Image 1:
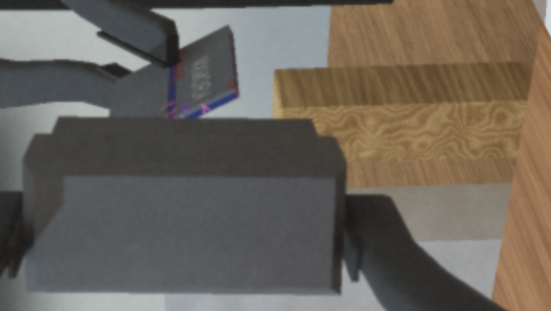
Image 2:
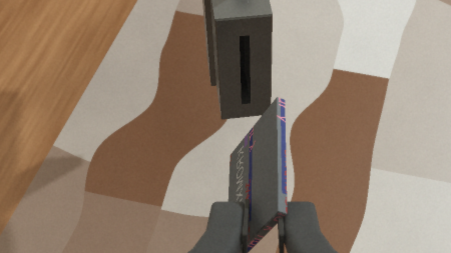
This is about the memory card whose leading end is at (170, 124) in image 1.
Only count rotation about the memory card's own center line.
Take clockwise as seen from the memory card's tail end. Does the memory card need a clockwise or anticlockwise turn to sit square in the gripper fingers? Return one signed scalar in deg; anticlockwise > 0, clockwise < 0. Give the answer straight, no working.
28
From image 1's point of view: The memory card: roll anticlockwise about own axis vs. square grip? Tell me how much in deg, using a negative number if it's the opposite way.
28
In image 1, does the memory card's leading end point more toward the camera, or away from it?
toward
